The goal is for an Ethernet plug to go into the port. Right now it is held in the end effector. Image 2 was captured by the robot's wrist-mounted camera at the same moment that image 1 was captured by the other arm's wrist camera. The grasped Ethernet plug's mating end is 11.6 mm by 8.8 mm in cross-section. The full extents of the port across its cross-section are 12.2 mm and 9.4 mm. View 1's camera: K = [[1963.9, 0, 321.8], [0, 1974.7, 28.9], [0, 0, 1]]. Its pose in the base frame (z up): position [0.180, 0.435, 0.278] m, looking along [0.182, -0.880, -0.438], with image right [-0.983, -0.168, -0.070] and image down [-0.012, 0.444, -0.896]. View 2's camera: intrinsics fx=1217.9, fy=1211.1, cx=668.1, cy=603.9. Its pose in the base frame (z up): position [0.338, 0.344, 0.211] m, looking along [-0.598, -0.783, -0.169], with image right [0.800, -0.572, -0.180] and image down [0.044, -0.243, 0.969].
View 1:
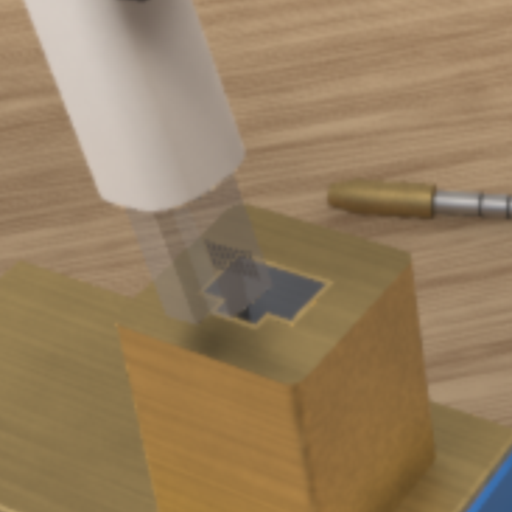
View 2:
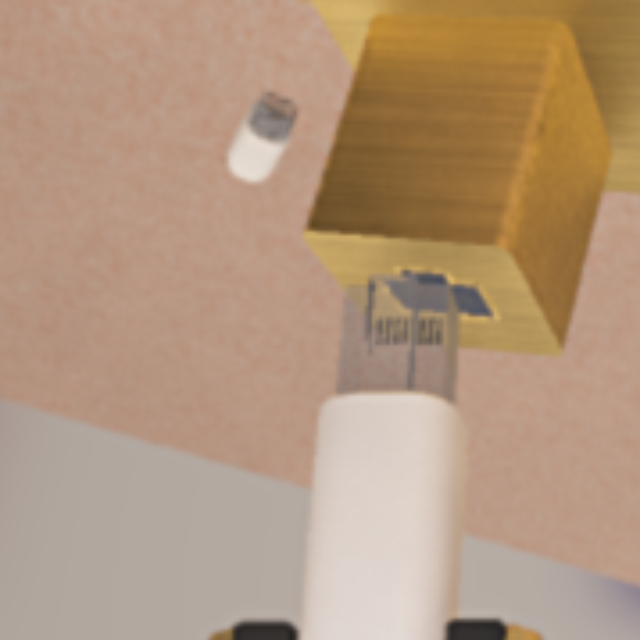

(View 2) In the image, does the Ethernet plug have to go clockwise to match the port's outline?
No.
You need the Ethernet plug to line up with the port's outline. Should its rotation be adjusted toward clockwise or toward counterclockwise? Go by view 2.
It should be adjusted toward counterclockwise.
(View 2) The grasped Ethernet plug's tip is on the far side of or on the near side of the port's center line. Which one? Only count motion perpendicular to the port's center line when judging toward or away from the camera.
Near side
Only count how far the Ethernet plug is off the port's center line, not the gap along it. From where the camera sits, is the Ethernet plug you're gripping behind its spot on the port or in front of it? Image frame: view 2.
In front
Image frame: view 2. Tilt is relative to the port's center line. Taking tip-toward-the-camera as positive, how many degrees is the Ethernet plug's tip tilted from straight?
-6 degrees
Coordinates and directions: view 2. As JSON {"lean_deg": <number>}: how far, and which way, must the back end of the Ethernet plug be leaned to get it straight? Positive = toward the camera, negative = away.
{"lean_deg": -6}
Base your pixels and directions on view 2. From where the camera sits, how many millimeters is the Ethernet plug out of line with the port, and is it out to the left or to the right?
3.8 mm, to the left
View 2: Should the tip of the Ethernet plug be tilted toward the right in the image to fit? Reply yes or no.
yes
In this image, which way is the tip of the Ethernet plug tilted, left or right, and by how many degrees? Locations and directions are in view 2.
Left, 10 degrees
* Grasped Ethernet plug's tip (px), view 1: x=217, y=293
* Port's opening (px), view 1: x=264, y=287
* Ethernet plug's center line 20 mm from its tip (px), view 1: x=158, y=136
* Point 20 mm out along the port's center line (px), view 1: x=239, y=141
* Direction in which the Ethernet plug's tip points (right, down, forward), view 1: [0.29, 0.88, 0.39]
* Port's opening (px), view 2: x=439, y=297
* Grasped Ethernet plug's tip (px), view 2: x=404, y=299
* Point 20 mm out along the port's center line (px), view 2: x=397, y=448
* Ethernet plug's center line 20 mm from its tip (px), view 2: x=392, y=460
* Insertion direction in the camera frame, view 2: [0.20, -0.95, 0.26]
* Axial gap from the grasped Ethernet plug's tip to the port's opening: 4.9 mm
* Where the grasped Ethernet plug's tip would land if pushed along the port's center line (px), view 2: x=415, y=261
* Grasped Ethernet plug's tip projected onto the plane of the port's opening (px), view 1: x=224, y=329
